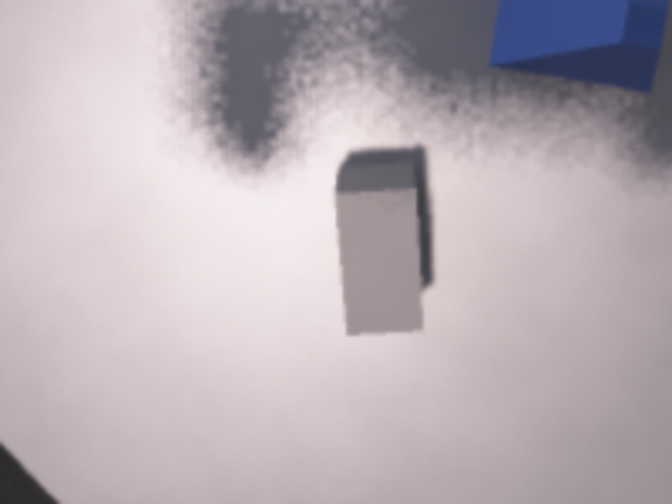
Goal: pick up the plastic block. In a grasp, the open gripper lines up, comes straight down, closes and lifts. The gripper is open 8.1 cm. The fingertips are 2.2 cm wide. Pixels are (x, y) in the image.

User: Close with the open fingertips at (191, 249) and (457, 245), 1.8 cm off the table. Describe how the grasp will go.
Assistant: It's held firmly, and lifts cleanly.
